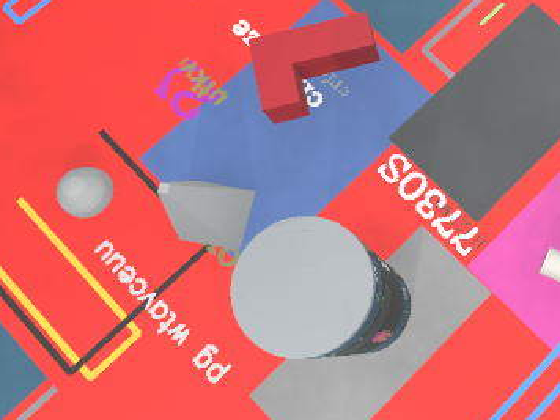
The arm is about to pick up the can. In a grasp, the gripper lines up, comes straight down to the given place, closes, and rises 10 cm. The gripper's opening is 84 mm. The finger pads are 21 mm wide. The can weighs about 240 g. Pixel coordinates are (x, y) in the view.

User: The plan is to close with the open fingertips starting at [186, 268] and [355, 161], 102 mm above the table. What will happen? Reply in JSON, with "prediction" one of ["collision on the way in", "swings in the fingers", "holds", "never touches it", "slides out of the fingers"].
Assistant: {"prediction": "never touches it"}
